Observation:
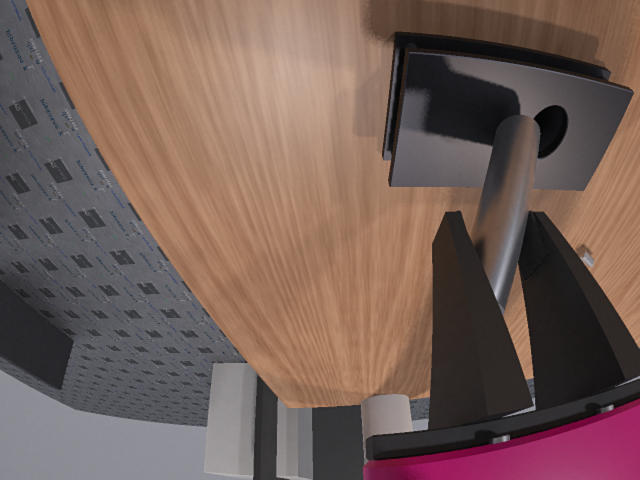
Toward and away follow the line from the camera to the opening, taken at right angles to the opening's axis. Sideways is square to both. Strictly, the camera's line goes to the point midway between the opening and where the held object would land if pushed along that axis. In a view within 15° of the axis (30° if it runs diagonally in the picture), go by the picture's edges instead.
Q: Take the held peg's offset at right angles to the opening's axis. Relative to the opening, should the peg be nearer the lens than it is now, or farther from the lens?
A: Farther
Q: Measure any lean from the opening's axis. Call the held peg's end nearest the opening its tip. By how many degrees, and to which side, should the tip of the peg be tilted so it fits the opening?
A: 32° to the left
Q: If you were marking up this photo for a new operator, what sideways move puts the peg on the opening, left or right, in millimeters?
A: Right, 10.7 mm
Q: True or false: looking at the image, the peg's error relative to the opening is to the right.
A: False
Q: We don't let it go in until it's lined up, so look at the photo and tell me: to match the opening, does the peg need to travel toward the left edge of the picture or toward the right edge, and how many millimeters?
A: Toward the right edge, 10.7 mm
